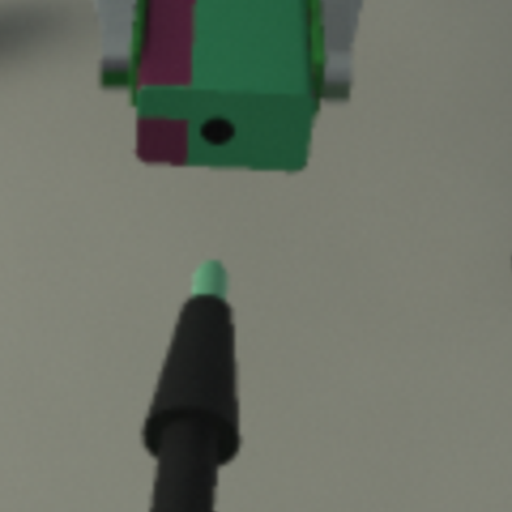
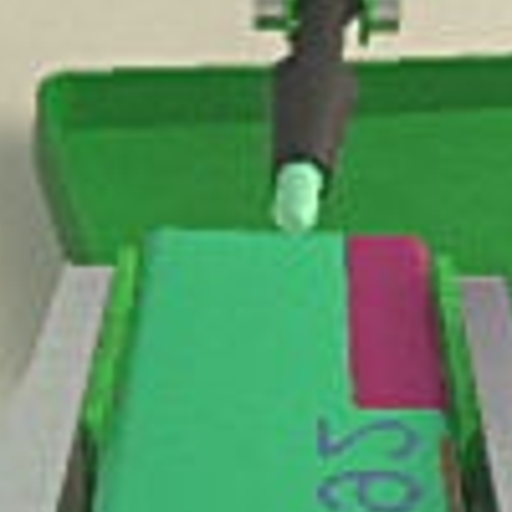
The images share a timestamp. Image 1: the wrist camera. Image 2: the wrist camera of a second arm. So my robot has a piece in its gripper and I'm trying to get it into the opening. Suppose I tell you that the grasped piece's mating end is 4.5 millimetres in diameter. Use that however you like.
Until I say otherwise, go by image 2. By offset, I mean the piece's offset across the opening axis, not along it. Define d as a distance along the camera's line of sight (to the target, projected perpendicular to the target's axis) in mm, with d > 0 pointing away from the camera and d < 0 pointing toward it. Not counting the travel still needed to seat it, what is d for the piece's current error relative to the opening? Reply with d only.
4.7
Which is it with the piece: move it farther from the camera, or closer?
Move it closer to the camera, 4.7 mm.
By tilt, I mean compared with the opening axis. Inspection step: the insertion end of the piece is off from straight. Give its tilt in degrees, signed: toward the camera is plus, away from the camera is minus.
-4°
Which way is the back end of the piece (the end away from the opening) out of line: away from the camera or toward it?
Toward it
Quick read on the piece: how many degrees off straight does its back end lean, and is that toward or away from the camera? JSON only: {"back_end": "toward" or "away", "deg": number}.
{"back_end": "toward", "deg": 4}
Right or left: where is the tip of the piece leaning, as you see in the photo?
left
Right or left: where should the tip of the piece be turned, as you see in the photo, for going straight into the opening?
right
